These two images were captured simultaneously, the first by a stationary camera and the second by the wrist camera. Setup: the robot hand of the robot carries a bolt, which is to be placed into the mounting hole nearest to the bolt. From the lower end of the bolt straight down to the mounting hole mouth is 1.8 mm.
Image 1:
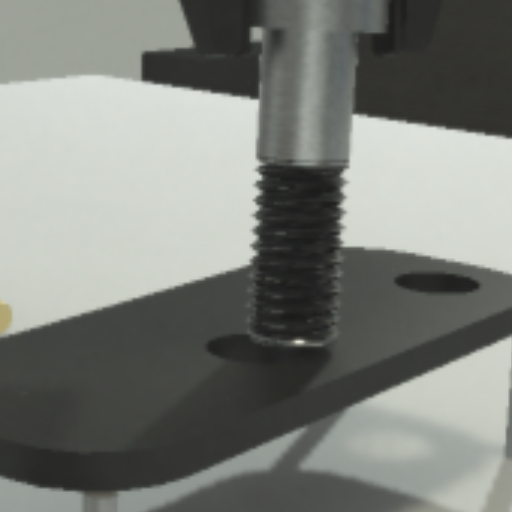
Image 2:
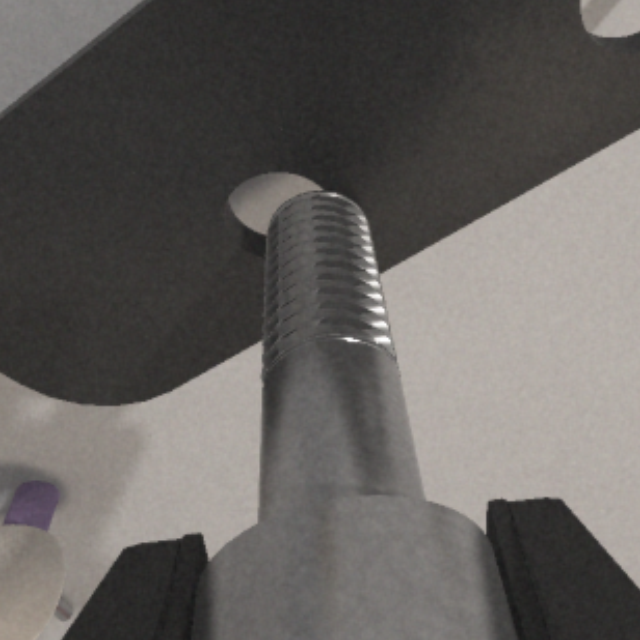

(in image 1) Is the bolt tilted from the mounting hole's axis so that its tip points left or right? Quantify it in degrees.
Left, 1 degree

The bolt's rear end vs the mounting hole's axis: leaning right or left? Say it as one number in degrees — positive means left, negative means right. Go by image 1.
-1

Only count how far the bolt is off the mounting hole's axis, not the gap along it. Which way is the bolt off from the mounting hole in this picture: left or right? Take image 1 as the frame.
right

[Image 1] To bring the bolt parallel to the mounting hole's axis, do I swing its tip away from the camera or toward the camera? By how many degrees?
Away, 4 degrees

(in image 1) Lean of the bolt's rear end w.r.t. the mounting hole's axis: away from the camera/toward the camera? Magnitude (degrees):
Away, 4 degrees
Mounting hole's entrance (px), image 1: (255,348)
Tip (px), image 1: (291,338)
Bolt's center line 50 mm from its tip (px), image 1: (309,40)
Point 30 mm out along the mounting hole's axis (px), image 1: (261,174)
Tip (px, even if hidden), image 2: (318,231)
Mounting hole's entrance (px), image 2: (279,218)
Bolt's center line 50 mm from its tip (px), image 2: (347,563)
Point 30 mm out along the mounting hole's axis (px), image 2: (269,377)
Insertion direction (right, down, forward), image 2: [-0.08, -0.56, 0.82]
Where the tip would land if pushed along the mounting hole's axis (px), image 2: (318,224)
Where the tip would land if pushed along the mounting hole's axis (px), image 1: (291,348)

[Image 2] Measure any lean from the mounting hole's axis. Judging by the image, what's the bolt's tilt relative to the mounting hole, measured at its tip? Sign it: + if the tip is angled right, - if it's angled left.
-2°
